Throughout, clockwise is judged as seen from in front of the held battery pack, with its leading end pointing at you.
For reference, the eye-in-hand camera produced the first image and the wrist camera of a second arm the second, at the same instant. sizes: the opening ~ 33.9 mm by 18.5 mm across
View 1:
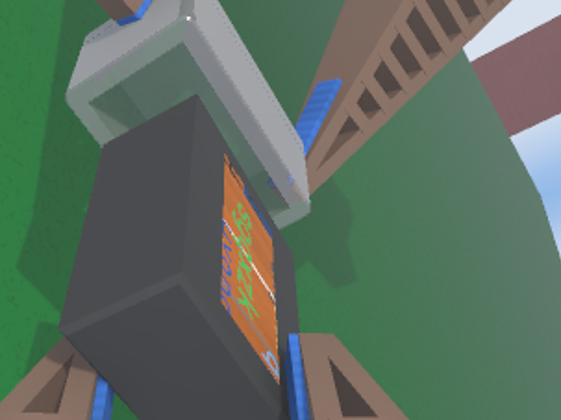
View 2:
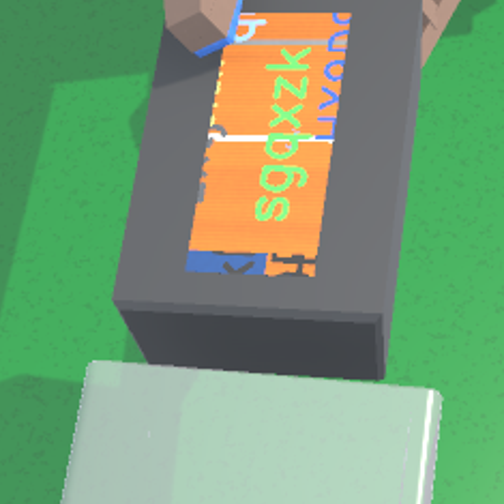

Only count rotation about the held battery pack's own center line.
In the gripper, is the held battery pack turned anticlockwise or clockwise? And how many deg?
31° clockwise
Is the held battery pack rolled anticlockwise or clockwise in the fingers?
Clockwise
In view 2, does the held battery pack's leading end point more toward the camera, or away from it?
Toward
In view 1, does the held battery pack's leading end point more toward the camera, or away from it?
Away
